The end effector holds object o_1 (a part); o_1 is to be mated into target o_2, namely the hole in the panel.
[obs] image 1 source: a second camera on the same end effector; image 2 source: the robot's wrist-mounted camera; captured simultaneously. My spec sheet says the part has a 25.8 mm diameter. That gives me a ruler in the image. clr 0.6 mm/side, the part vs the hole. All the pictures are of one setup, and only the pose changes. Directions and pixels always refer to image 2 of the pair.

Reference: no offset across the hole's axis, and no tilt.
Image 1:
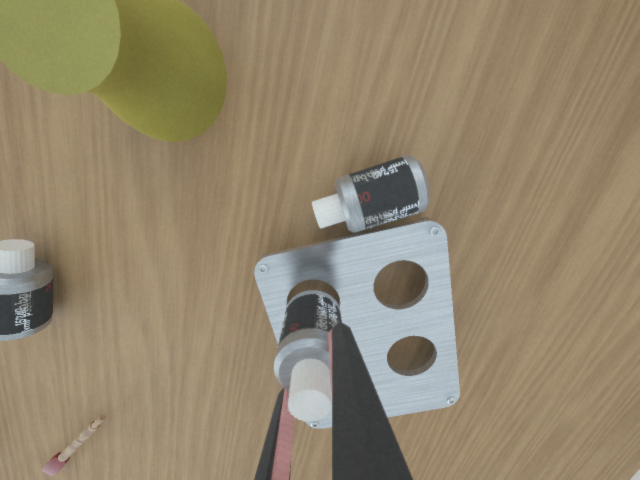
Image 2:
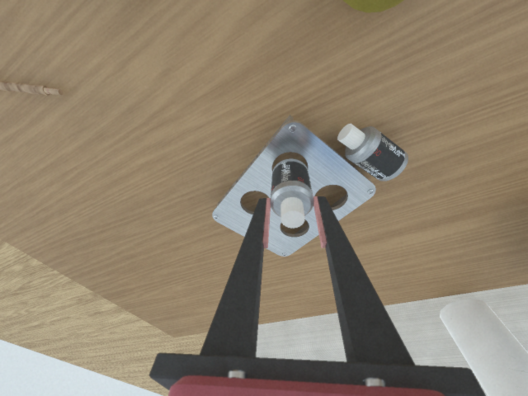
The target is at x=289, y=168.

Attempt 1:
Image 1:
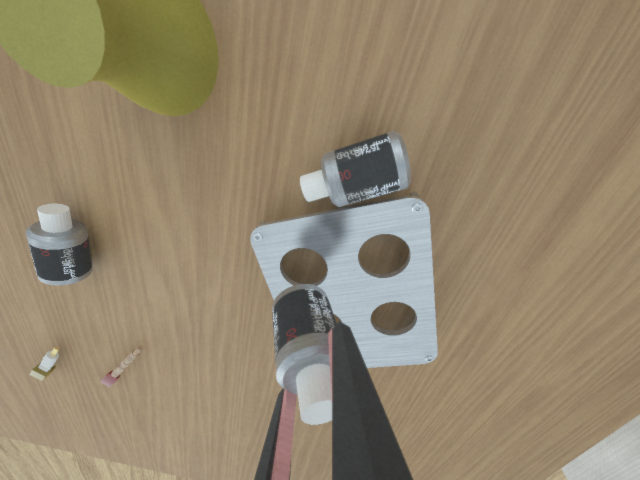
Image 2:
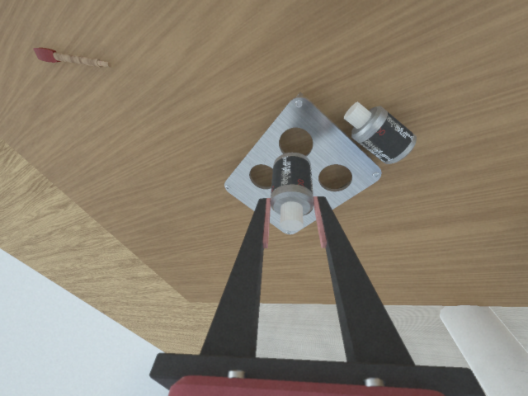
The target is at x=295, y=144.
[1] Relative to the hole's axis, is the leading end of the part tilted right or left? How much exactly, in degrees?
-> 12 degrees left

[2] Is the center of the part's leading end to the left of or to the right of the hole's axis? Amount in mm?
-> 2.0 mm right

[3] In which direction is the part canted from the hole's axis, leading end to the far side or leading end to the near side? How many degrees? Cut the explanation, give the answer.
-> 13 degrees to the near side

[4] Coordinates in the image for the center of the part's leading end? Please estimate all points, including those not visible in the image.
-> x=291, y=164

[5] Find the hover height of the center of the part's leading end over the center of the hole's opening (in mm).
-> 27.7

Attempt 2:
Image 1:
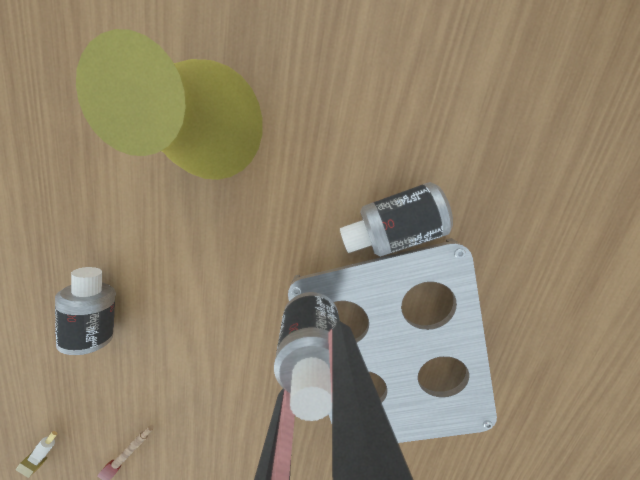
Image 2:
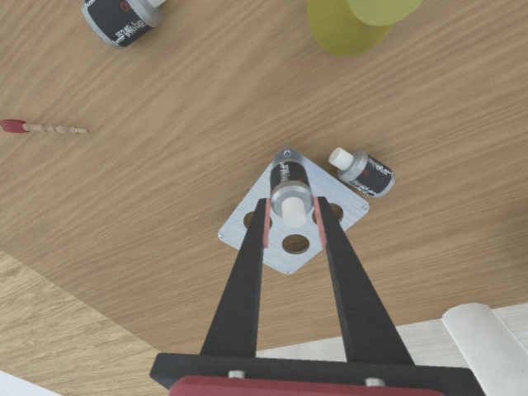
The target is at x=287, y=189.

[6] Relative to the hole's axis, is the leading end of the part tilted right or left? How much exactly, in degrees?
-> 4 degrees left

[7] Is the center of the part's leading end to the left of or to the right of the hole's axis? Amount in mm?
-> 0.7 mm right

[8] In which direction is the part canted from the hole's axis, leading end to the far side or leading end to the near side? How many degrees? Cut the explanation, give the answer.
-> 6 degrees to the near side

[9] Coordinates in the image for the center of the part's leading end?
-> x=287, y=173

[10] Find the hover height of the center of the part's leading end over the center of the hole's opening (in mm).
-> 12.1

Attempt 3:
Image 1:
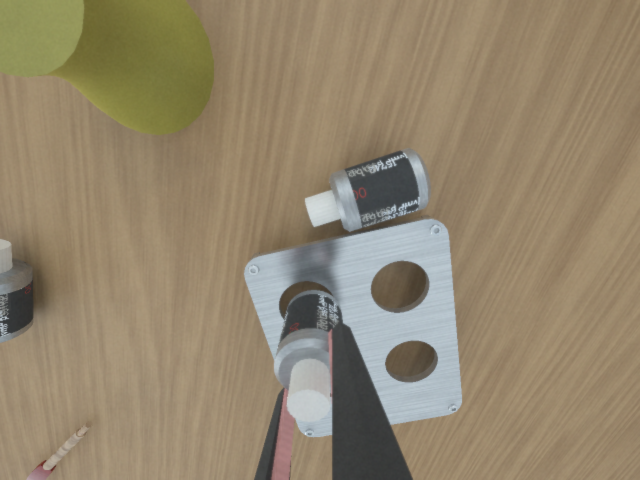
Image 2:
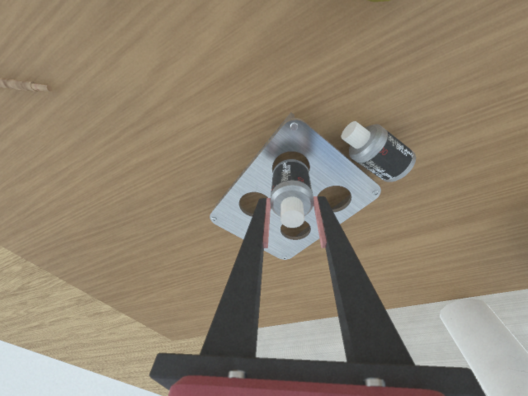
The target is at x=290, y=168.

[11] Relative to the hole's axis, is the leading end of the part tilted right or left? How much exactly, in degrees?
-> 1 degree right

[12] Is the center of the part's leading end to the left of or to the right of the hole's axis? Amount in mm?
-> 0.3 mm left

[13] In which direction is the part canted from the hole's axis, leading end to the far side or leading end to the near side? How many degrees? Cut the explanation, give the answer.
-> 1 degree to the far side

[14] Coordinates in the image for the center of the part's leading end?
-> x=290, y=174

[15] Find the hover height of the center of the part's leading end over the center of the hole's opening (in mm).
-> 0.7

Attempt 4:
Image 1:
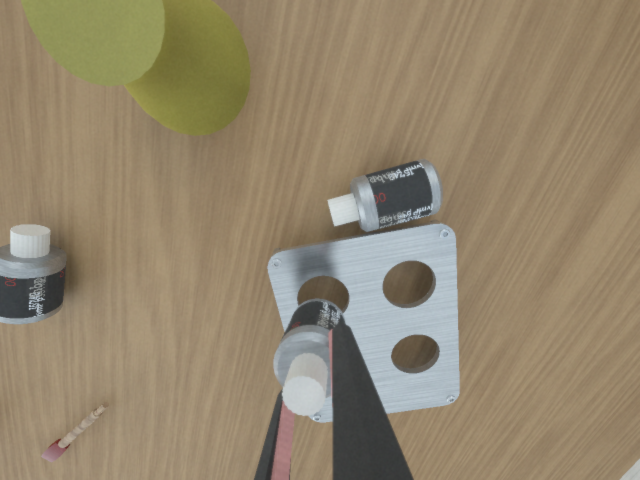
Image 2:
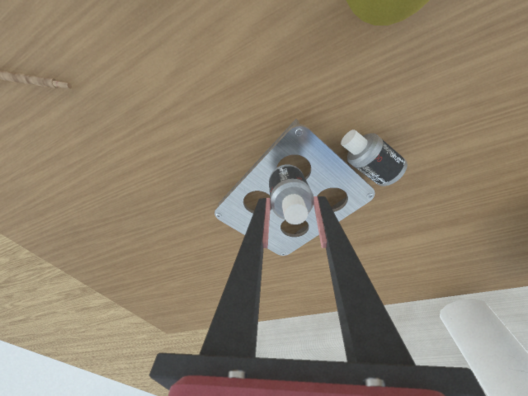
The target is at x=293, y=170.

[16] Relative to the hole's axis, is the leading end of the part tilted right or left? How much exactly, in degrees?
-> 6 degrees left

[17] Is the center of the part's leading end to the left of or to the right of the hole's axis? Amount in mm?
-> 6.1 mm left

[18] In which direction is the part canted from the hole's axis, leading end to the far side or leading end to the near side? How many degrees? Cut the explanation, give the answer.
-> 10 degrees to the far side

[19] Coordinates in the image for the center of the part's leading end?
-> x=286, y=180

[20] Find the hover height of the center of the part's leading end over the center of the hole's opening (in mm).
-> 11.7
